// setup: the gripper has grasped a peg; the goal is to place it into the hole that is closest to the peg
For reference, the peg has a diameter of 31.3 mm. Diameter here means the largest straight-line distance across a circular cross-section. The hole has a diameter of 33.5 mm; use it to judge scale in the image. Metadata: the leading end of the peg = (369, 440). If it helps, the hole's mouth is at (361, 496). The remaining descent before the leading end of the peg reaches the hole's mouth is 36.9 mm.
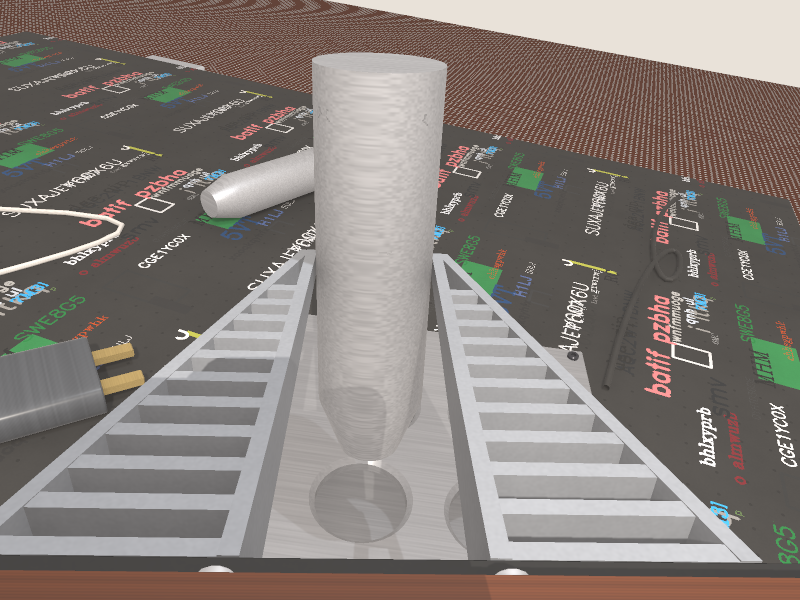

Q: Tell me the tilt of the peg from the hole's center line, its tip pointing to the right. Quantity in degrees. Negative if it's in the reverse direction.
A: 4
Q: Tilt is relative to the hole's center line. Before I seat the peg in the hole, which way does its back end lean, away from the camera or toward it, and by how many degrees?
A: Away from the camera, by 6 degrees.
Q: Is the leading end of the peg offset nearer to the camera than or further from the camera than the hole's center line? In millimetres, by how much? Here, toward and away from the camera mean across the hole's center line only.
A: nearer, 6 mm
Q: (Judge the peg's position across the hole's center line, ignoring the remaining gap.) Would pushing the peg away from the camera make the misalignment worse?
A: No
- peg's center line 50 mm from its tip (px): (373, 302)
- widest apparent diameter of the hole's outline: 93 px
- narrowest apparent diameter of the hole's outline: 77 px
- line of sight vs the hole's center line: 37°
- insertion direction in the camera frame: [-0.10, 0.81, 0.57]
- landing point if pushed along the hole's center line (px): (361, 512)
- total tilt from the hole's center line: 7°
